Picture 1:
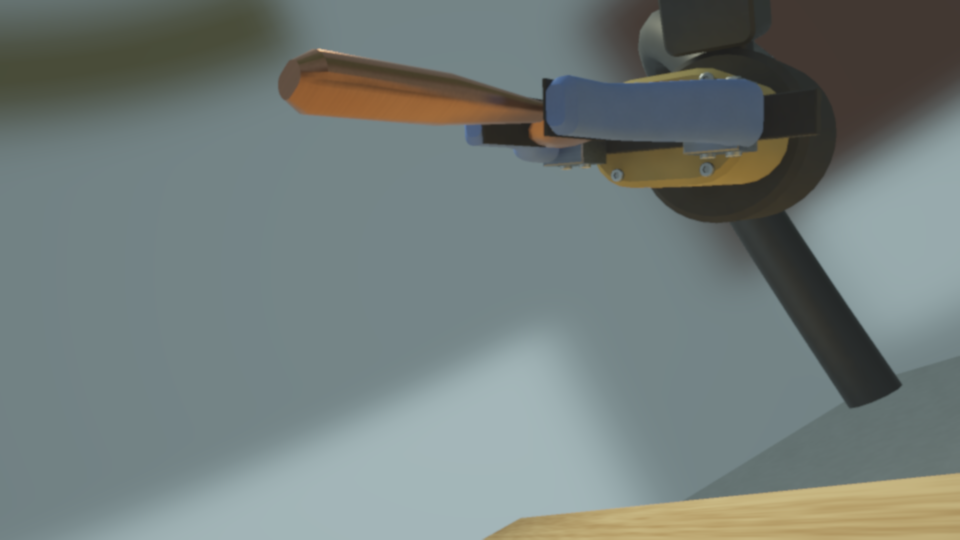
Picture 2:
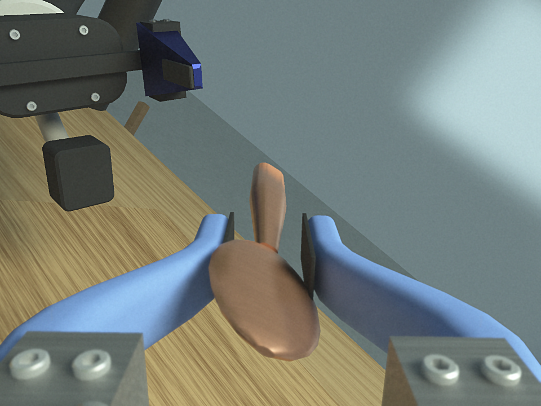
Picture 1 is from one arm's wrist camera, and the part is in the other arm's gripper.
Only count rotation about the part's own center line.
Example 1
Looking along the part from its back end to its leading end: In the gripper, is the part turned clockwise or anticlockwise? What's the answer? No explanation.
Clockwise

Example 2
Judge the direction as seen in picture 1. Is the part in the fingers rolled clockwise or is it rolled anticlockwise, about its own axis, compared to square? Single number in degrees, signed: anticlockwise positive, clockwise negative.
32

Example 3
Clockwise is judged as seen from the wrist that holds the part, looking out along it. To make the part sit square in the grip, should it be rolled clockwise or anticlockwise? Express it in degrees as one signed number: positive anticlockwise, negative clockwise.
32
